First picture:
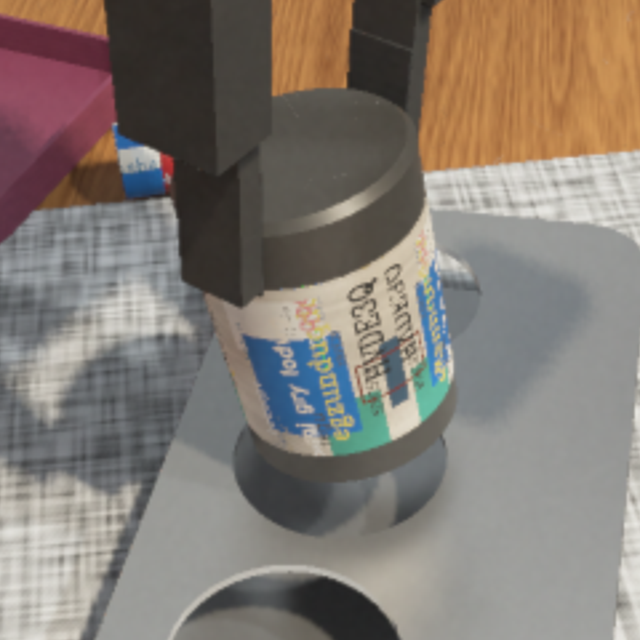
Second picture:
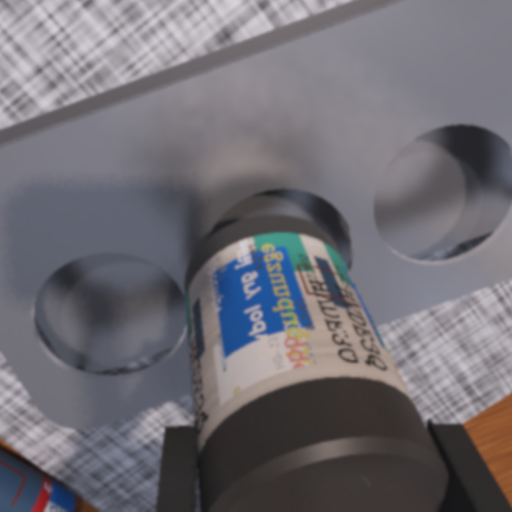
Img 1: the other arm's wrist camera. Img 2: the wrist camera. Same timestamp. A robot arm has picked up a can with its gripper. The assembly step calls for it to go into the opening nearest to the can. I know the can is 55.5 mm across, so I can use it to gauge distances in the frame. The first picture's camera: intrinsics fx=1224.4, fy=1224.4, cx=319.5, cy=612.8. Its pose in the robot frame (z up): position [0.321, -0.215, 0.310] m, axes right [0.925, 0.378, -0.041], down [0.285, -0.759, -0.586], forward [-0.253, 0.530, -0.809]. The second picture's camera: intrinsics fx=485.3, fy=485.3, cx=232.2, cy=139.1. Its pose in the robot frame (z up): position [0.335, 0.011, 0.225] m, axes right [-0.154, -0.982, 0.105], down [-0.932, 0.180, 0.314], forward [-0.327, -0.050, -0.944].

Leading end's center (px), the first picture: x=353, y=412
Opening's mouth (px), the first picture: x=339, y=455
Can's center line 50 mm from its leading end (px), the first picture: x=314, y=252
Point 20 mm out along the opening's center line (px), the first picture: x=337, y=401
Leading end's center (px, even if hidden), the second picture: x=262, y=274
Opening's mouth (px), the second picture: x=279, y=259
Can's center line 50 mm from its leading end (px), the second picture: x=299, y=409
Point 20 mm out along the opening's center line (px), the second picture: x=290, y=291
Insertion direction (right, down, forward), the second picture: [-0.11, -0.31, 0.94]
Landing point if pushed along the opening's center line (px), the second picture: x=258, y=260
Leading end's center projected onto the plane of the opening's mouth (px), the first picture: x=354, y=436
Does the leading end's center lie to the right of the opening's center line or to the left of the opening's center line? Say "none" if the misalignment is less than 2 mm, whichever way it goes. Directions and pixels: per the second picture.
Left
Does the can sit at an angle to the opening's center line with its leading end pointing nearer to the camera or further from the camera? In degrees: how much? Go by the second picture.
Nearer, 10°
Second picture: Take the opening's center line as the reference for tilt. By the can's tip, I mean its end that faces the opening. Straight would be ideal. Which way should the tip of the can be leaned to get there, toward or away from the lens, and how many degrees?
Away from the lens, 10°
